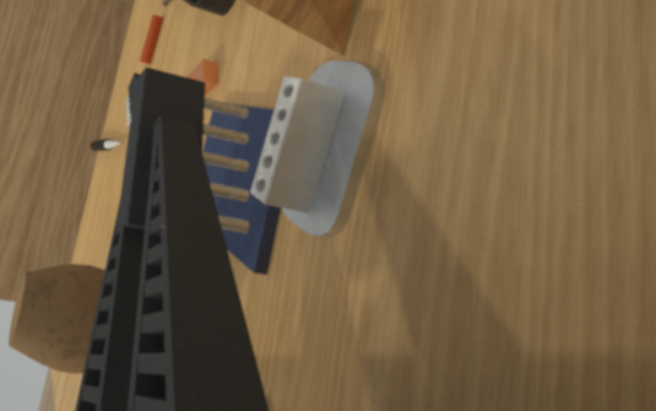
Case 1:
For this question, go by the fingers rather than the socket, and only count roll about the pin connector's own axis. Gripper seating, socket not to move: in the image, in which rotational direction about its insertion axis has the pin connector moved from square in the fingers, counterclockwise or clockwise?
Clockwise
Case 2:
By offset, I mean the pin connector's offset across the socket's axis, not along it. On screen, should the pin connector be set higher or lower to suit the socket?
higher
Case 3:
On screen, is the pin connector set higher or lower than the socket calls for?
lower
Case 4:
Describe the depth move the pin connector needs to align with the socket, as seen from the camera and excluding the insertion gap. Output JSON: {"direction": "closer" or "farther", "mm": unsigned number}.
{"direction": "farther", "mm": 11.9}
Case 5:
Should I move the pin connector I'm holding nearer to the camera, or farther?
I should move it farther.
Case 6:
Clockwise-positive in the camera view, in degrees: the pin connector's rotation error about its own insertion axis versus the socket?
-28.4°
